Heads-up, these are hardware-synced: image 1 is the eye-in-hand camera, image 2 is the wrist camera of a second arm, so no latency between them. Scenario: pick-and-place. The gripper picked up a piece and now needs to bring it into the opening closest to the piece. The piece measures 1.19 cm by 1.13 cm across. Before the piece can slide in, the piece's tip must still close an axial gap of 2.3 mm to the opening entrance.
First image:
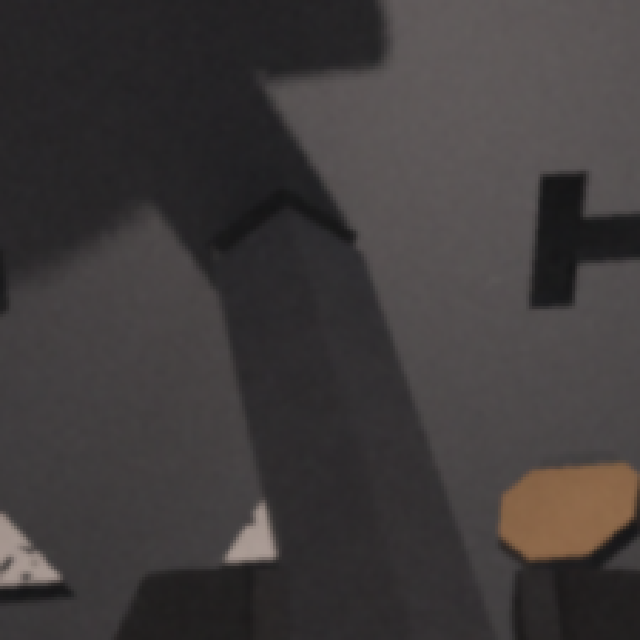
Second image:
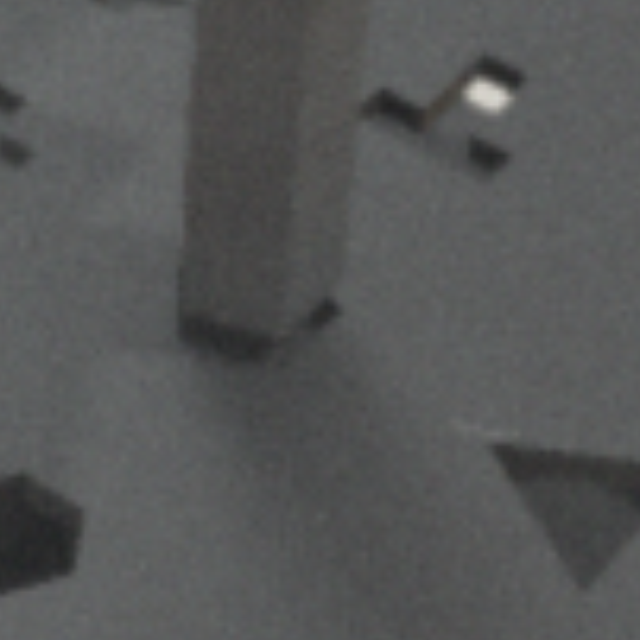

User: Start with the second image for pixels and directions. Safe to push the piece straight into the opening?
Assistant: Yes. It's lined up and straight, so guide it straight in.
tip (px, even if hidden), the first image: (285, 275)
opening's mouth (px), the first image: (282, 261)
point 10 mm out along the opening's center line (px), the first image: (300, 325)
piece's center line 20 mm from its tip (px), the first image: (324, 414)
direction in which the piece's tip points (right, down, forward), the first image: [-0.15, -0.66, 0.74]
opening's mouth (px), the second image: (251, 305)
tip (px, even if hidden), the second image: (252, 283)
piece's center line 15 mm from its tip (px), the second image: (263, 127)
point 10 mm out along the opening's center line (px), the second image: (258, 204)
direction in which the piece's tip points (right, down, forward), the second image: [0.00, 0.75, 0.66]
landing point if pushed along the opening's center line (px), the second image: (250, 306)
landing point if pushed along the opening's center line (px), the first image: (282, 260)
